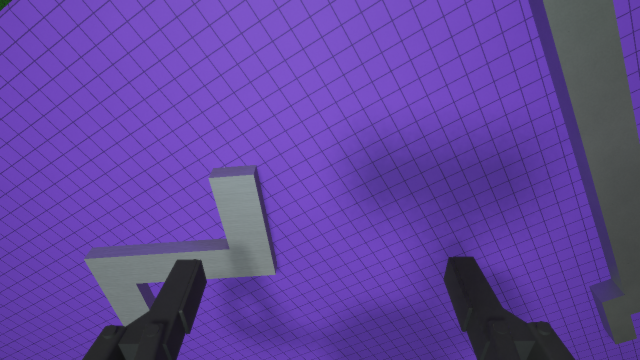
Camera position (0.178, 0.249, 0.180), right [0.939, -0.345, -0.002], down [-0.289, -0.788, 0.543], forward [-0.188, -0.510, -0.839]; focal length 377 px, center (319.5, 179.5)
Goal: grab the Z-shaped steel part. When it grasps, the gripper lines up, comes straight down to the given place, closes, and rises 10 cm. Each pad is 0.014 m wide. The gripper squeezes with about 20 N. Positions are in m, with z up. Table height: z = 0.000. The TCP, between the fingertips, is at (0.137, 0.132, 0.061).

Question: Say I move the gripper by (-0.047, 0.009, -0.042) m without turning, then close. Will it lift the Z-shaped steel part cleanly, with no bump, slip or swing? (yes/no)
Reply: no

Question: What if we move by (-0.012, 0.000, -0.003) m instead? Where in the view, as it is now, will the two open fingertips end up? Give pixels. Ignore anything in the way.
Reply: (183, 271) and (417, 269)

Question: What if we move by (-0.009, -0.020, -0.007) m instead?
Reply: (212, 290) and (430, 288)

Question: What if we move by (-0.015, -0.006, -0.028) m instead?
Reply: (199, 245) and (404, 243)

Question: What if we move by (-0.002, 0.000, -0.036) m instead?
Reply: (218, 221) and (422, 218)

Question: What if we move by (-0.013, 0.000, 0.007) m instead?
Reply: (174, 289) and (420, 287)
